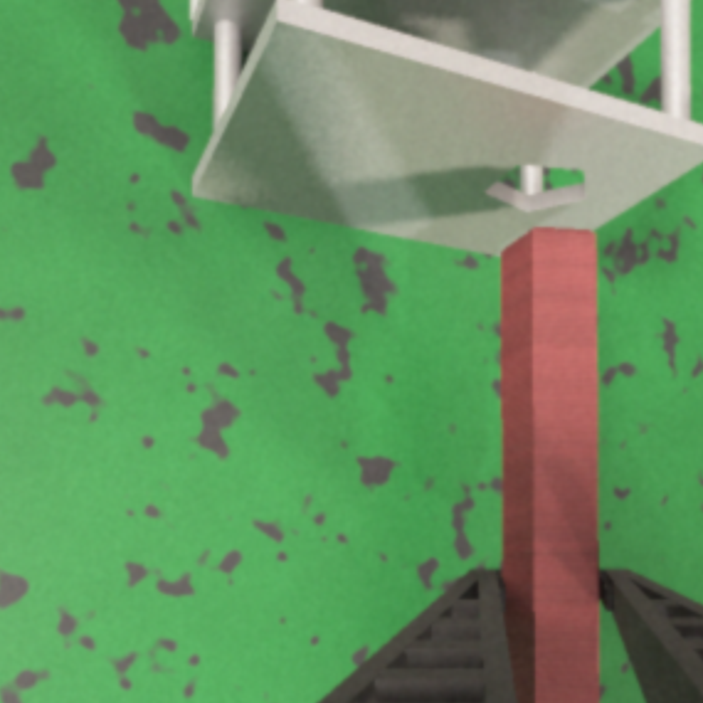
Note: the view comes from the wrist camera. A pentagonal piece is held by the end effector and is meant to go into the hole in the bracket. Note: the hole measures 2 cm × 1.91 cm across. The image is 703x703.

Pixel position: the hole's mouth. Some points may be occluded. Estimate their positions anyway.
(539, 188)
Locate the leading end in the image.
(552, 242)
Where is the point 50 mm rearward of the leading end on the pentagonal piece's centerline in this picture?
(554, 510)
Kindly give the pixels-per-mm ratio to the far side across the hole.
2.4
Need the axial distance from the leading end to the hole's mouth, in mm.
11.5 mm
